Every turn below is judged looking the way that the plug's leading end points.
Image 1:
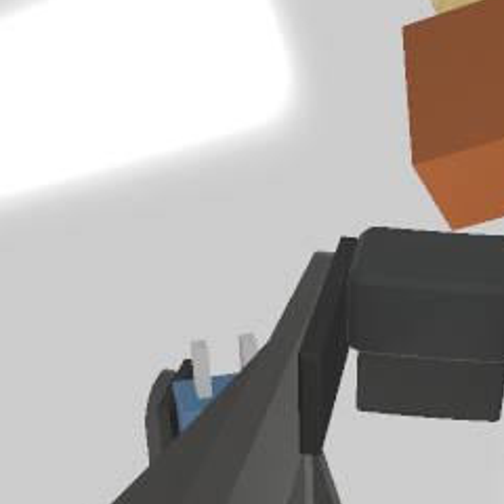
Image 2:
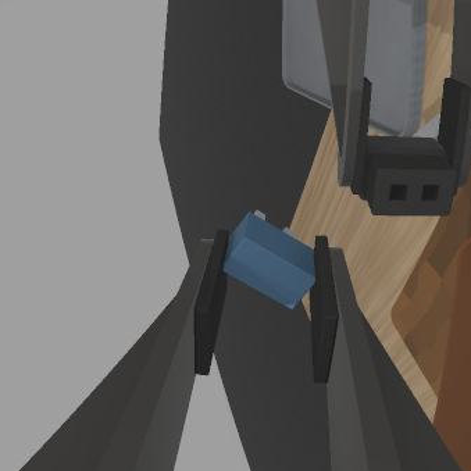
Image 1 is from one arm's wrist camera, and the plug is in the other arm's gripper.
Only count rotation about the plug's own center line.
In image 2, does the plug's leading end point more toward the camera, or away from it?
Away
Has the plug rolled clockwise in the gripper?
Yes
